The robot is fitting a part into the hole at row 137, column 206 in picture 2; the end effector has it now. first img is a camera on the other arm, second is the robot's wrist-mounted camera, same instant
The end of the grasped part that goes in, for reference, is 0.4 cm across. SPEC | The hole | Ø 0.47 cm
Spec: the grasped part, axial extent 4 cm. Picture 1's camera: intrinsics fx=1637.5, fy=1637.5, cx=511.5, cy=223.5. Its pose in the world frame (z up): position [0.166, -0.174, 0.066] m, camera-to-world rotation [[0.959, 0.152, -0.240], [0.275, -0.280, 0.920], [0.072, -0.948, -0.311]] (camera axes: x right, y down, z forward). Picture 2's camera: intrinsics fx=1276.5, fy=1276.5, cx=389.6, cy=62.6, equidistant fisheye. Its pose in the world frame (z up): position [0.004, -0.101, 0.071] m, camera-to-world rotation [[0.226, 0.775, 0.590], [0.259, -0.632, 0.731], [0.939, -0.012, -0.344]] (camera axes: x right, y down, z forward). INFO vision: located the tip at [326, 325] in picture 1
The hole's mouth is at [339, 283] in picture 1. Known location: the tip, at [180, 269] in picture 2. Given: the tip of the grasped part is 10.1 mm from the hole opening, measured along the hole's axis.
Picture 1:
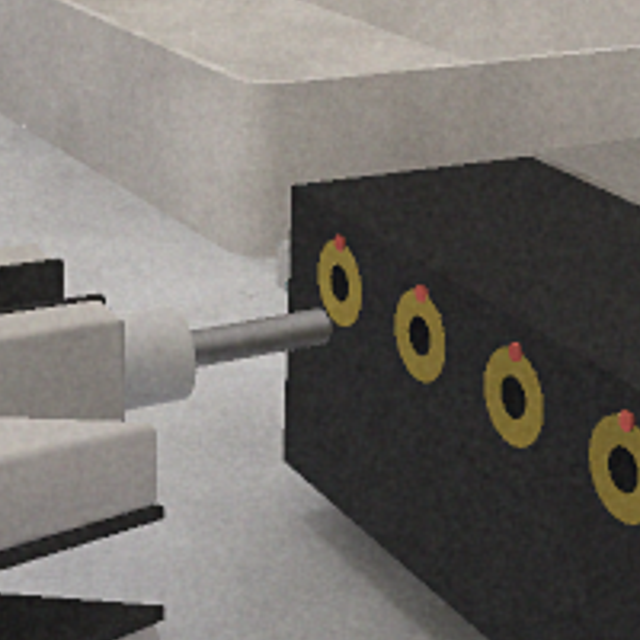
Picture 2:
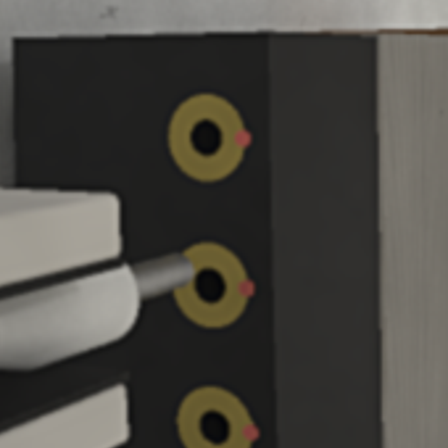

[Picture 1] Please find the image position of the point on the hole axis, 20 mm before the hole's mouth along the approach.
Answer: [187, 308]

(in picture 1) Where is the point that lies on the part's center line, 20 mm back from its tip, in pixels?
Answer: [157, 355]

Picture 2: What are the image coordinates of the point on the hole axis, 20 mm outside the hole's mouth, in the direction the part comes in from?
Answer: [120, 147]

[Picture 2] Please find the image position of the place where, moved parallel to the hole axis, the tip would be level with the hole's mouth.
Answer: [220, 257]

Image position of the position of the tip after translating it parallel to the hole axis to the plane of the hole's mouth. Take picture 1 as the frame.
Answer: [404, 311]

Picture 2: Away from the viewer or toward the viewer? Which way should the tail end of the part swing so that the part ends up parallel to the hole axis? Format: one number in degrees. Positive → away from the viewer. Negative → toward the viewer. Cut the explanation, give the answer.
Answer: 0.0

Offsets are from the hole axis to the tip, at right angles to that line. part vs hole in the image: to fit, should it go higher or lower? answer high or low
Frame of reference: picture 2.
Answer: high

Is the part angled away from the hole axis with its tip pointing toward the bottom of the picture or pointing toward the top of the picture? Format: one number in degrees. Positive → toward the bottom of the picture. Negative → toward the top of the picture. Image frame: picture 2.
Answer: 0.0
